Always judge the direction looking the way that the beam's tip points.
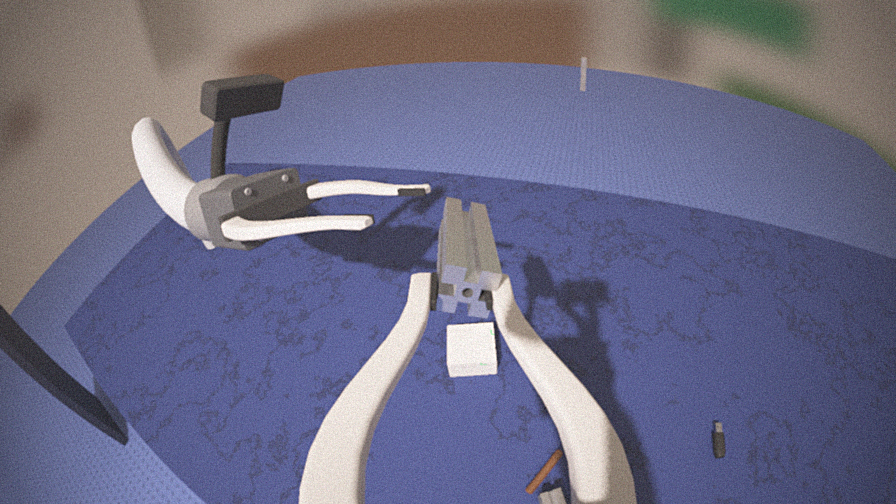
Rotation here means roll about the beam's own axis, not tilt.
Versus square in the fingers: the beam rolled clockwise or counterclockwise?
clockwise

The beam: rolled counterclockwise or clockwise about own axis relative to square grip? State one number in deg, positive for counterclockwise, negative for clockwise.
-11.9
